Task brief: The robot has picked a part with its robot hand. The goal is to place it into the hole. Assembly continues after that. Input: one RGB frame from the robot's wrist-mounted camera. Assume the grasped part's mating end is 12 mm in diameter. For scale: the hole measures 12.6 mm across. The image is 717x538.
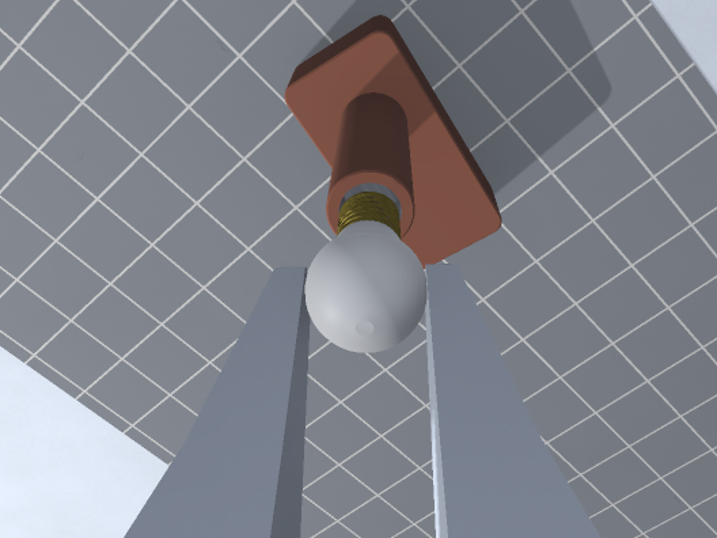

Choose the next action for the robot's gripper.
Swing the part's back end 2.7 deg closer to the camera, pivoting on its leading end. Shift the part 2 mm farther from the camera. Then push it straight in.
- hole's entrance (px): (370, 211)
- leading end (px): (369, 217)
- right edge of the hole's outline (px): (401, 213)
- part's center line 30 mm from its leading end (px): (365, 310)
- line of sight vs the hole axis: 25.7 deg
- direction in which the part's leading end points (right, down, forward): [0.02, -0.51, 0.86]
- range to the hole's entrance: 14.3 cm
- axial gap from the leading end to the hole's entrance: 6 mm
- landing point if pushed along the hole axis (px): (369, 204)
